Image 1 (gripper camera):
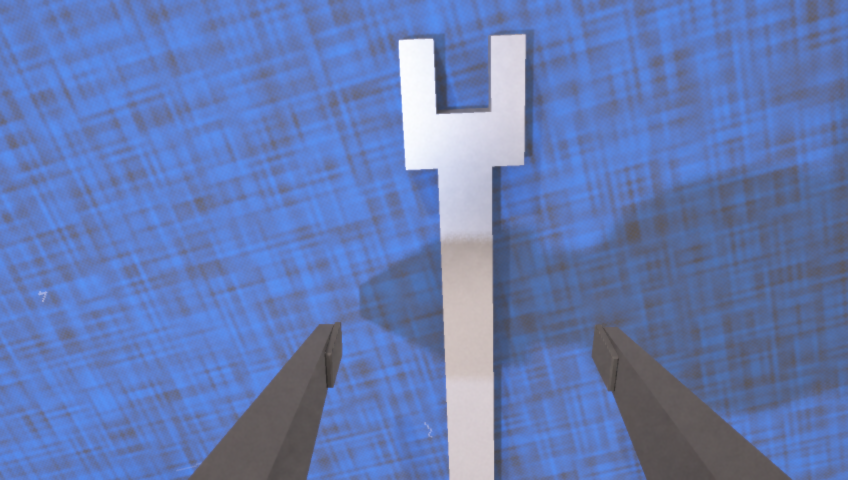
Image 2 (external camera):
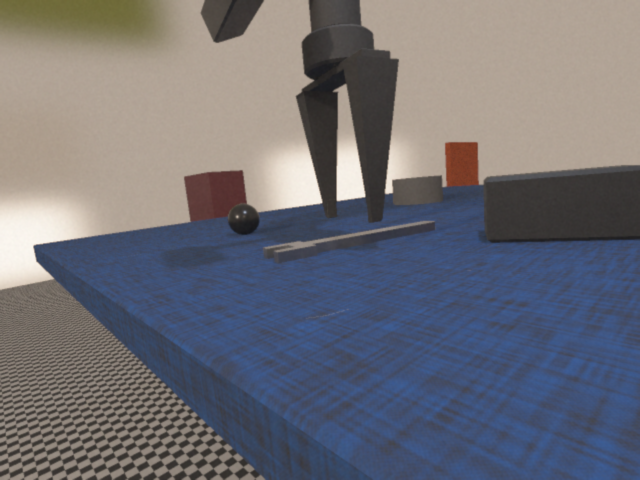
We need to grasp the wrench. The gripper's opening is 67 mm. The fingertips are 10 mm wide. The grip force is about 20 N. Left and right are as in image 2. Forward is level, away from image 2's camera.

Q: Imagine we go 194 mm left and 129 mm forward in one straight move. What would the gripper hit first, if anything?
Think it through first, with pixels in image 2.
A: Path of the gripper's tip: (351, 219) to (183, 223)
Height above the table: 22 mm to 22 mm
Nothing is in the way.
Answer: Nothing
